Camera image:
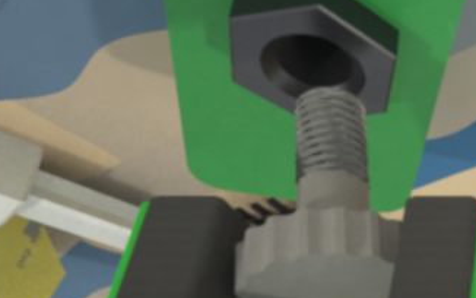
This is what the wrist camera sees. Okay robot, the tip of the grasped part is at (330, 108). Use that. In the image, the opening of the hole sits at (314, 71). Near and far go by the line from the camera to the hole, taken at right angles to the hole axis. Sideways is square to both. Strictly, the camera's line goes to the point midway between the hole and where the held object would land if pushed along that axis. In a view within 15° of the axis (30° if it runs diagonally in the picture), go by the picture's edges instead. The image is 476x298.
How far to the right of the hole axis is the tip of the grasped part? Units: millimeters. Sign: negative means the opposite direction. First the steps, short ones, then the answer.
Tip at (330, 108), hole at (314, 71)
Gap along the axis ≈ 8.2 mm
Pushed straight in, it lands at (336, 68)
Its miss has a component of 21.8 px to the right
Scale that way ≈ 7.06 px/mm
Offset = 21.8 / 7.06 = 3.1 mm
Final answer: 3.1
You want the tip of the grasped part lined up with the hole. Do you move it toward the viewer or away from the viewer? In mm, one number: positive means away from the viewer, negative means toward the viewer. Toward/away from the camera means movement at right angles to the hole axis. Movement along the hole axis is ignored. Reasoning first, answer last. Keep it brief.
Tip at (330, 108), hole at (314, 71)
Gap along the axis ≈ 8.2 mm
Pushed straight in, it lands at (336, 68)
Its miss has a component of 7.5 px toward the viewer
Scale that way ≈ 4.4 px/mm
Offset = 7.5 / 4.4 = 1.7 mm
Final answer: 1.7
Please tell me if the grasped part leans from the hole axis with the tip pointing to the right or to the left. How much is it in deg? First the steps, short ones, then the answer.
Tip at (330, 108)
30 mm back along its center line: (336, 279)
If it were straight, that would be at (307, 278)
The difference has a component of 28.3 px to the right
At about 8.13 px/mm, that's 28.3 / 8.13 = 3.5 mm
Its back end leans asin(3.5 / 30) = 7° that way, so its tip points to the left
Final answer: Left, 7°
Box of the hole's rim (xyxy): [274, 43, 352, 96]
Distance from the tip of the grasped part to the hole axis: 3.5 mm
